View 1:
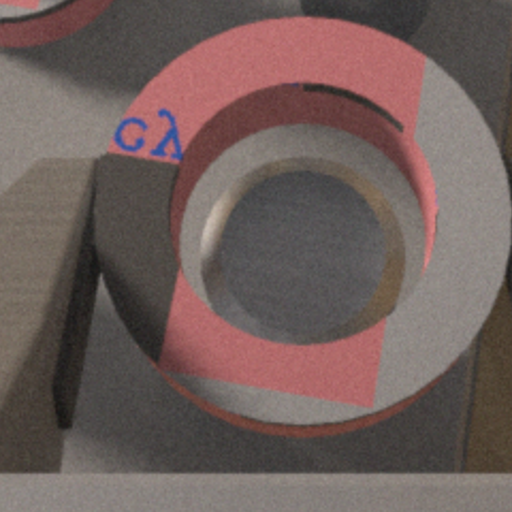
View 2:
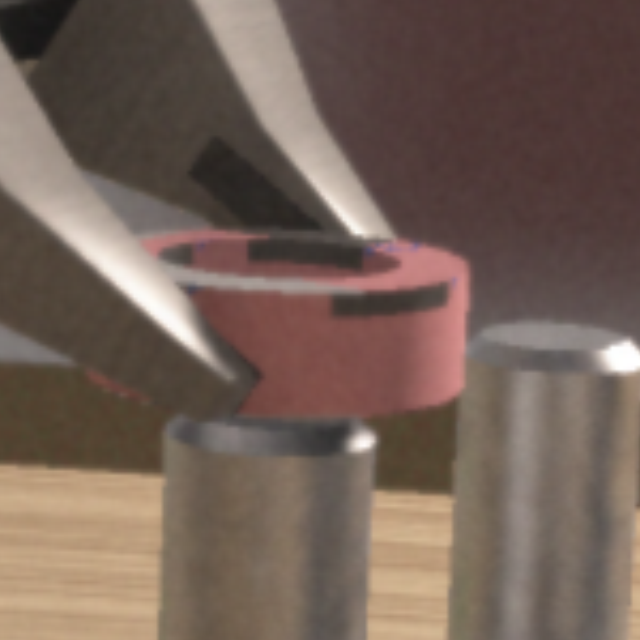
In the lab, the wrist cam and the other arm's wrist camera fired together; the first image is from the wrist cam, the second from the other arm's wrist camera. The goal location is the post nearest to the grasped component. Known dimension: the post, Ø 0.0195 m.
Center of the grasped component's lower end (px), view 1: (302, 240)
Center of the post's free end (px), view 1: (302, 250)
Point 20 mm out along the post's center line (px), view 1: (302, 192)
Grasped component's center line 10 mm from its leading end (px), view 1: (302, 212)
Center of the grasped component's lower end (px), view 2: (274, 379)
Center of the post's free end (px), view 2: (271, 411)
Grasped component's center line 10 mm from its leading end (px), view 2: (278, 272)
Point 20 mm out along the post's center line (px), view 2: (279, 197)
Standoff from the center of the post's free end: 3 mm
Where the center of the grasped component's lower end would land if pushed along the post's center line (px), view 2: (272, 412)
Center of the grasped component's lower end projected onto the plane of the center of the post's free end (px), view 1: (302, 248)
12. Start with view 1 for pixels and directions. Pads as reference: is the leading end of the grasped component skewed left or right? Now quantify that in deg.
0°
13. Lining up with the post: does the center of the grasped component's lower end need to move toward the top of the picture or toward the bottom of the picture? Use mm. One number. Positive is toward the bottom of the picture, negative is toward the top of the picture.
0
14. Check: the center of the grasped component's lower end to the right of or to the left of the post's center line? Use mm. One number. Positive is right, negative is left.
0
